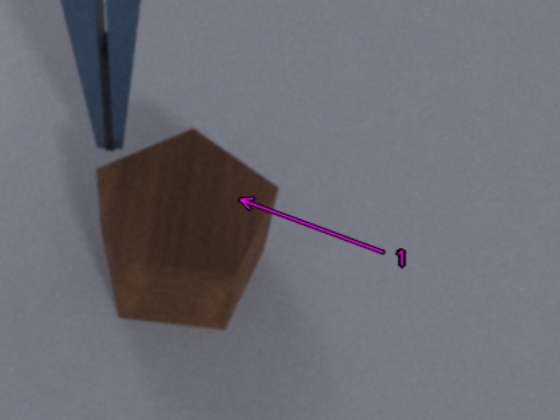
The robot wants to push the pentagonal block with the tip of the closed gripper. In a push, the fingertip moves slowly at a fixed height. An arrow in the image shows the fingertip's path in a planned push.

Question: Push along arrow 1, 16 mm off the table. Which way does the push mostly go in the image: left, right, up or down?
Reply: left

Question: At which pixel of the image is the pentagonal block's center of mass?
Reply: [181, 234]

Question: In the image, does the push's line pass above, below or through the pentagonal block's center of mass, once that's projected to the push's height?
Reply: Above it

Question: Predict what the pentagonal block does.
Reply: It slides, and turns counterclockwise by about 20° (seen from above).
